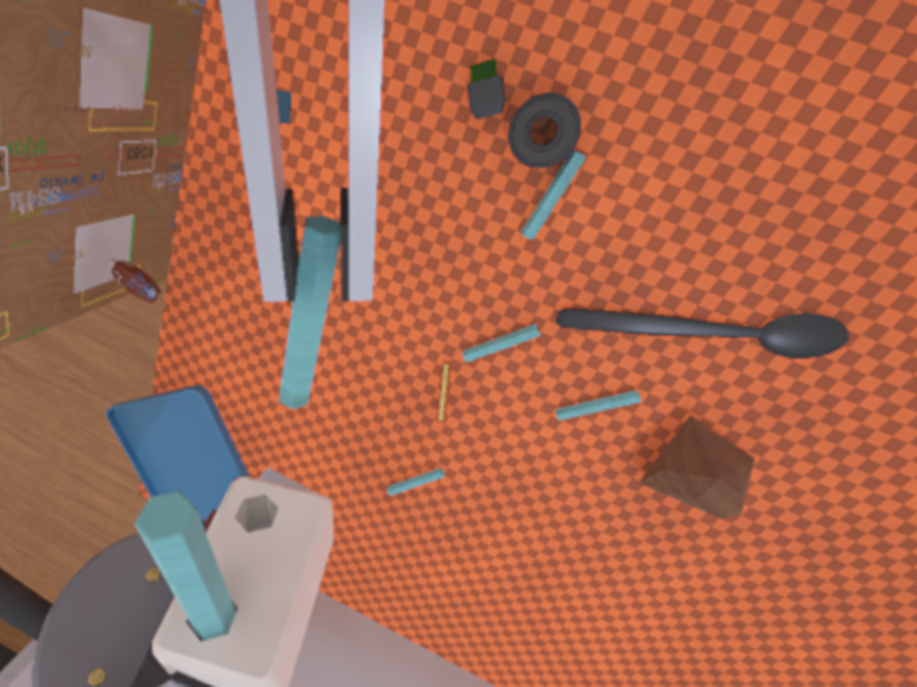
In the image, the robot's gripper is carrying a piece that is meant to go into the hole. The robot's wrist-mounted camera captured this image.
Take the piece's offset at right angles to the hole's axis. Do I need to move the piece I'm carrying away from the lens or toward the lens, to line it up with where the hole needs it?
I need to move it toward the lens.

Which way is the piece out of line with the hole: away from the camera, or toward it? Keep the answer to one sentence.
It is out of line away from the camera.

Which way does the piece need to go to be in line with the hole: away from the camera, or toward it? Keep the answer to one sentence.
It needs to go toward the camera.

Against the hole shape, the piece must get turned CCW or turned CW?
CW

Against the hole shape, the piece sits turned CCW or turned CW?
CCW

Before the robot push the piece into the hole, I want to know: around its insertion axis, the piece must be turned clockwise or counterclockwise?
Clockwise

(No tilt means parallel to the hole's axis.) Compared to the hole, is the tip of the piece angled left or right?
Left.

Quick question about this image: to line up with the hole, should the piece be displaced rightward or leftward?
It should be displaced leftward.

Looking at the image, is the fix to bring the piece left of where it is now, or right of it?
The fix is to bring it left.

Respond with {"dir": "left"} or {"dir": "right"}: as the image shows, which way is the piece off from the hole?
{"dir": "right"}
